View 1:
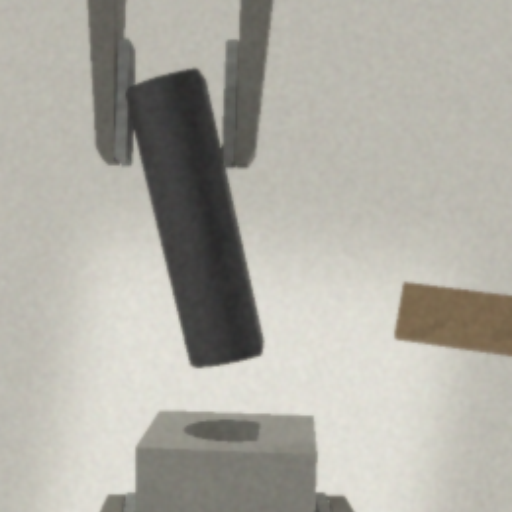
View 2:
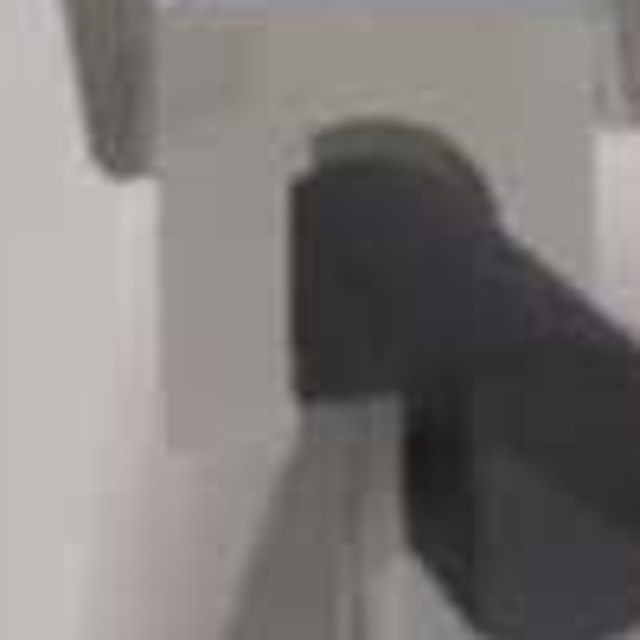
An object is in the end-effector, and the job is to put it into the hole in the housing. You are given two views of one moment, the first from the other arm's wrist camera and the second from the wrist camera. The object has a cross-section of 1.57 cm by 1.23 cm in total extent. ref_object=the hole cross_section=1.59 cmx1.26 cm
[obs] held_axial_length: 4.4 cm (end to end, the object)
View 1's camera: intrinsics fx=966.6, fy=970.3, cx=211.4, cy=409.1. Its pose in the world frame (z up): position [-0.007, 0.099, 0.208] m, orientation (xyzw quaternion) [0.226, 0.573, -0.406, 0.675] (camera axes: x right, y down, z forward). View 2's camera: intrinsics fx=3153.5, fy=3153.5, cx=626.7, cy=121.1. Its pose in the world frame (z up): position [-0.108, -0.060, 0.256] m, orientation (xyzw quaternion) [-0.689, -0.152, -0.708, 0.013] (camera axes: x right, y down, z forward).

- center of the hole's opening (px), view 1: (231, 430)
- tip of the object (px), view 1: (236, 355)
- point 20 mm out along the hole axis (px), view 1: (234, 309)
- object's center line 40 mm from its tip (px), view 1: (179, 105)
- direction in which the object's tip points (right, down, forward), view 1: [0.23, 0.96, 0.19]
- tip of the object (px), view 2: (361, 283)
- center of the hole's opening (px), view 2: (376, 239)
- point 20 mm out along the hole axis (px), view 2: (369, 319)
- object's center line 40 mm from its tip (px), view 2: (544, 474)
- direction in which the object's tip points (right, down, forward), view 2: [-0.30, -0.18, 0.94]
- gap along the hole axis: 12.6 mm
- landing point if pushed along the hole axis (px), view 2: (366, 235)
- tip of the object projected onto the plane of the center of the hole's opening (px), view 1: (235, 430)
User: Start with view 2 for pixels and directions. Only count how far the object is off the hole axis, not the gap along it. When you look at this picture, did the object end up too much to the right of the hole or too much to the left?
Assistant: left
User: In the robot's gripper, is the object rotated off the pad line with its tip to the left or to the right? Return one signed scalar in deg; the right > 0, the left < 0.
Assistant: -14.5
